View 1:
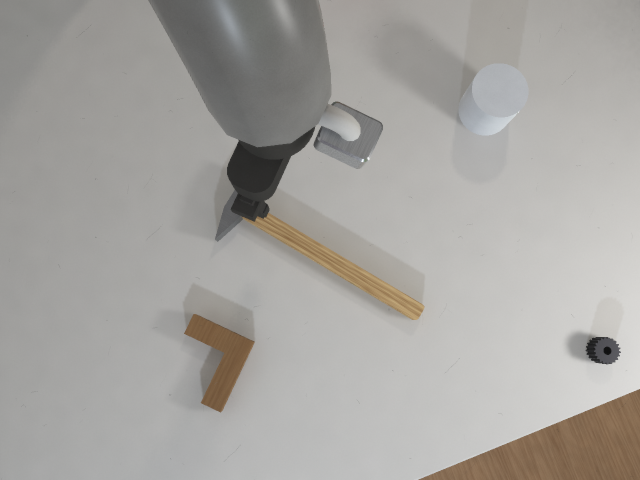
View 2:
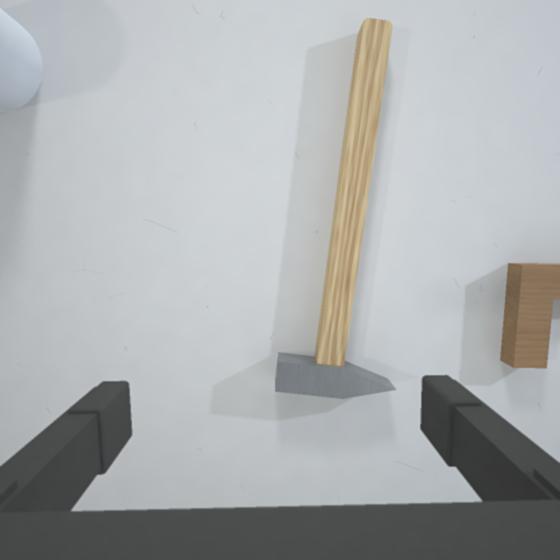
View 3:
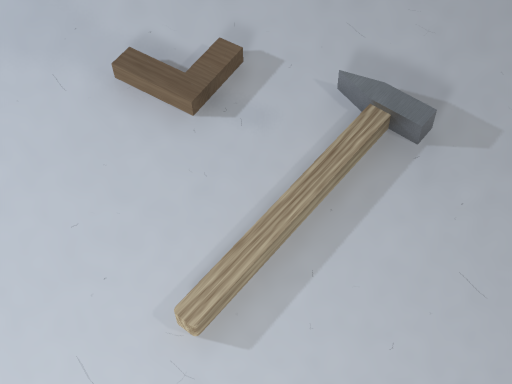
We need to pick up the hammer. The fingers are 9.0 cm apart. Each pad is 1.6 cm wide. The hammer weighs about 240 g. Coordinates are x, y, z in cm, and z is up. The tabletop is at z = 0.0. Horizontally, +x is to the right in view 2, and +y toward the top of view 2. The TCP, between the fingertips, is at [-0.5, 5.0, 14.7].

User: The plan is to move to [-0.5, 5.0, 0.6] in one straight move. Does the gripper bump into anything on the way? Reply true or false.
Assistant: true

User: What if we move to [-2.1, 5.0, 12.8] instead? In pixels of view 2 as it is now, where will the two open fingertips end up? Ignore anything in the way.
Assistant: [106, 385] and [356, 380]

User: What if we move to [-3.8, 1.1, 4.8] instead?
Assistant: [139, 396] and [295, 393]

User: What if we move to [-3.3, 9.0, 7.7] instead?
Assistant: [122, 263] and [310, 260]

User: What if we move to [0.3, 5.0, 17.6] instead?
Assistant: [119, 464] and [500, 456]
